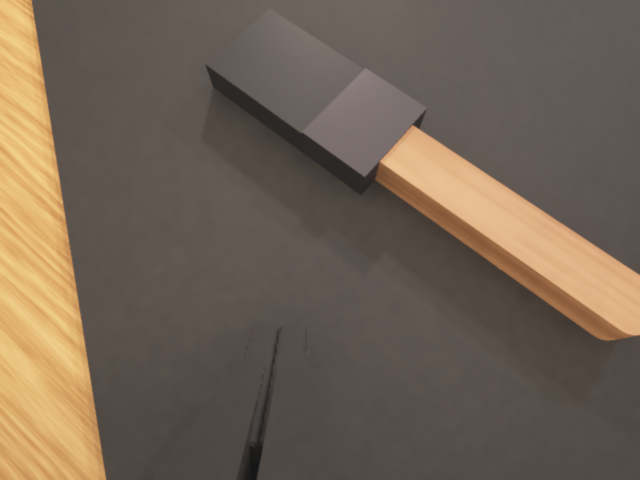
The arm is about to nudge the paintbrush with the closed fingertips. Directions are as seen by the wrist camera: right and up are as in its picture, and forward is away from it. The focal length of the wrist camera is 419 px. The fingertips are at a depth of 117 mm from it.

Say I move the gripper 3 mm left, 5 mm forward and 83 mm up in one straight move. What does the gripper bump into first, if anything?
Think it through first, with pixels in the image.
Path of the gripper's tip: [280, 354] to [272, 62]
Height above the table: 8 mm to 33 mm
Nothing is in the way.
Answer: Nothing

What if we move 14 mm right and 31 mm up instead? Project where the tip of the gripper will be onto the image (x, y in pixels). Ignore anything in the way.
[331, 244]

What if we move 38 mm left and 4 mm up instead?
[143, 339]
